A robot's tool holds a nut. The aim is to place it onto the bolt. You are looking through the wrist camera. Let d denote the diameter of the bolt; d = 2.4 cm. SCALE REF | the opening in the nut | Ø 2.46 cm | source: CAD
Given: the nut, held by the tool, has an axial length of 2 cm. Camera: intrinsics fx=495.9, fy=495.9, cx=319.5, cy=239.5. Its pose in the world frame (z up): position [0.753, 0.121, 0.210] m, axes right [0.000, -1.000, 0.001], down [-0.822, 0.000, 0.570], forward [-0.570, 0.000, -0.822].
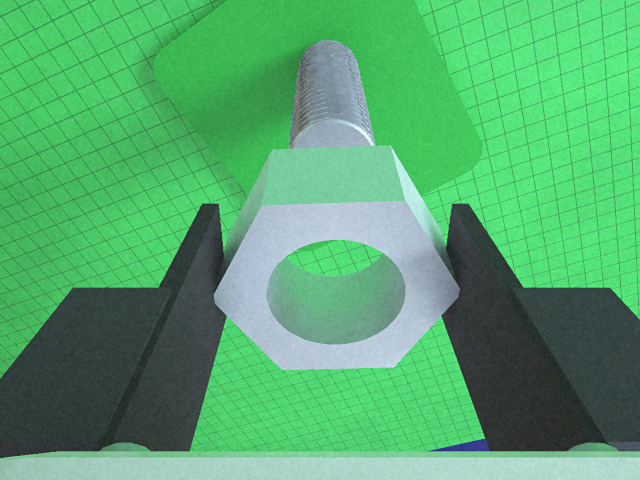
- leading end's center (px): x=333, y=231
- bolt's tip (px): x=332, y=162
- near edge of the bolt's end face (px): x=330, y=122
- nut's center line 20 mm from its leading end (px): x=335, y=294
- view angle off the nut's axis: 34 degrees
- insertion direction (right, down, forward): [0.00, -0.57, 0.82]
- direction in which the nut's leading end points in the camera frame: [0.00, -0.58, 0.82]
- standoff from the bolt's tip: 30.7 mm
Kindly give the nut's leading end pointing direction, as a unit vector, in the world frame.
[0.01, 0.00, -1.00]
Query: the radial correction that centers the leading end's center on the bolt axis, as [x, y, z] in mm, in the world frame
[0.9, -0.4, 0.0]
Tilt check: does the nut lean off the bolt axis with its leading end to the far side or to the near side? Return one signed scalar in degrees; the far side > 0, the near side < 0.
-1
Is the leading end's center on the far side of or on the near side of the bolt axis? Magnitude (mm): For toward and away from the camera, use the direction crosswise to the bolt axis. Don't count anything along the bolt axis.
far side, 0.9 mm
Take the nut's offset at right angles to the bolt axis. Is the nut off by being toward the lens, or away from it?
Away from the lens, 0.9 mm.
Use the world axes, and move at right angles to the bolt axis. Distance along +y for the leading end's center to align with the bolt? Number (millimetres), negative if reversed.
-0.4
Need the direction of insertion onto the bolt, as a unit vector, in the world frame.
[0.00, 0.00, -1.00]
